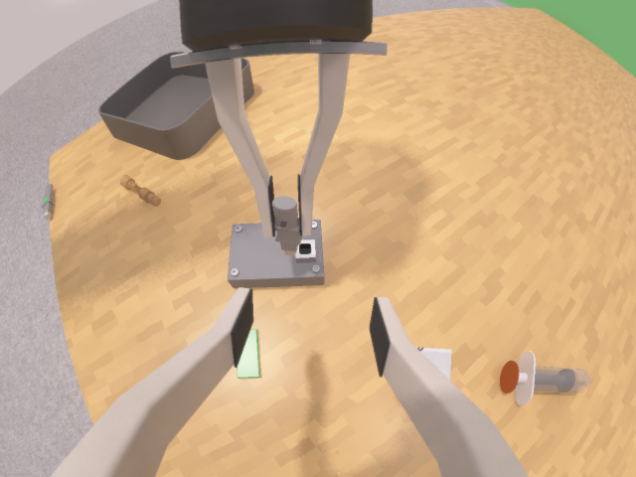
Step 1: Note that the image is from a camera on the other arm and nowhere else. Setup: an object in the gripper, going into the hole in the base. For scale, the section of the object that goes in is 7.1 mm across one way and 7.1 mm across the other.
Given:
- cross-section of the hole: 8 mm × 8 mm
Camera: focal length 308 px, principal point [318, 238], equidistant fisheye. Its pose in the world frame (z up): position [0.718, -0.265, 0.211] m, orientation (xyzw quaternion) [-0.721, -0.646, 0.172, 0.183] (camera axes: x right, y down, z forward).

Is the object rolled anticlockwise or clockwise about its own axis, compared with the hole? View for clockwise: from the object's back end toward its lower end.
clockwise
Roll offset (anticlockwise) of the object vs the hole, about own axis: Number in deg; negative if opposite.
-13.0
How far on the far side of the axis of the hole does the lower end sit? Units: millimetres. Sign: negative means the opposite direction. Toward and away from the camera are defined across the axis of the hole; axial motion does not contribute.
-4
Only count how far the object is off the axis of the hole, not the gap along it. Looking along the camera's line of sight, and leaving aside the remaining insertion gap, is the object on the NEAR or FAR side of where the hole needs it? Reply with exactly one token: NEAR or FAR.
NEAR
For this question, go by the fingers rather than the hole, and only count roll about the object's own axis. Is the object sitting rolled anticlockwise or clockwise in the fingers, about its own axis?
clockwise
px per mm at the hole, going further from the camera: 1.3
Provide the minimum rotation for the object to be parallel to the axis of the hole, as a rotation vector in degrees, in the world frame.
[1, 1, 0]
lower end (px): [291, 251]
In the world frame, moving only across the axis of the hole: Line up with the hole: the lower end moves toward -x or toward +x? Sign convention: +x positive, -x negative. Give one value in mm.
-5
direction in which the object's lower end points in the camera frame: [-0.01, 0.50, 0.87]
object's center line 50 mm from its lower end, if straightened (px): [282, 207]
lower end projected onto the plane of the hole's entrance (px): [292, 256]
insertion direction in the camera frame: [0.01, 0.49, 0.87]
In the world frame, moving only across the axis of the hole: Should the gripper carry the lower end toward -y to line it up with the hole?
no
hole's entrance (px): [305, 248]
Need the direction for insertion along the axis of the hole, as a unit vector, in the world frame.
[0.00, 0.00, -1.00]
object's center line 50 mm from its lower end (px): [284, 205]
